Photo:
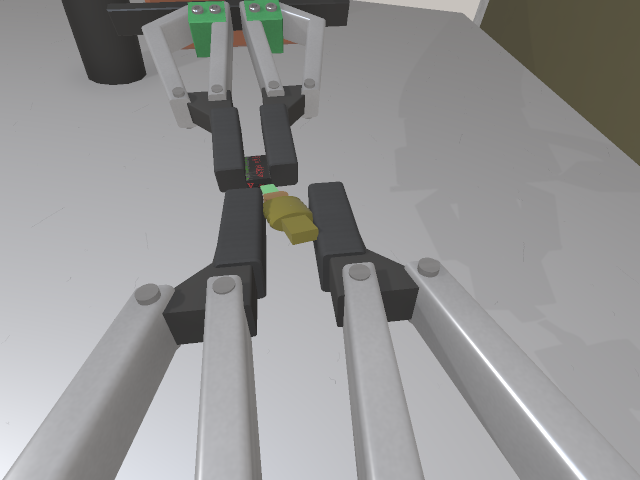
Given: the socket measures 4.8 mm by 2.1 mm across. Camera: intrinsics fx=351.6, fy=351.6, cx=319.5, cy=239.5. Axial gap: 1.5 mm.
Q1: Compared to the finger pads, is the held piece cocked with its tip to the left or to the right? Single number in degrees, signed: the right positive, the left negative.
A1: -14
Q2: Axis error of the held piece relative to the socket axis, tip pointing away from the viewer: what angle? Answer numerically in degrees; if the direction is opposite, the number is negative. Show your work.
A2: Tip at [266, 187]
30 mm back along its center line: [290, 218]
If it were straight, that would be at [275, 231]
The difference has a component of 10.0 px toward the viewer
At about 3.13 px/mm, that's 10.0 / 3.13 = 3.2 mm
Its tail end leans asin(3.2 / 30) = 6° that way, so its tip points away from the viewer
=> 6
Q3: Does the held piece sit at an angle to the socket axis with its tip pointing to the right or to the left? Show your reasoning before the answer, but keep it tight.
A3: Tip at [266, 187]
30 mm back along its center line: [290, 218]
If it were straight, that would be at [275, 231]
The difference has a component of 17.7 px to the right
At about 3.64 px/mm, that's 17.7 / 3.64 = 4.9 mm
Its tail end leans asin(4.9 / 30) = 9° that way, so its tip points to the left
=> Left
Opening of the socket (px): [259, 186]
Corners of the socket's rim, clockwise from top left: [252, 184], [266, 183], [266, 188], [252, 190]
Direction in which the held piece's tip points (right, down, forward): [-0.35, -0.41, 0.84]
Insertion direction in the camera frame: [-0.20, -0.53, 0.82]
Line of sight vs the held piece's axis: 21°
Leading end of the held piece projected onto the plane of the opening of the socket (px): [266, 185]
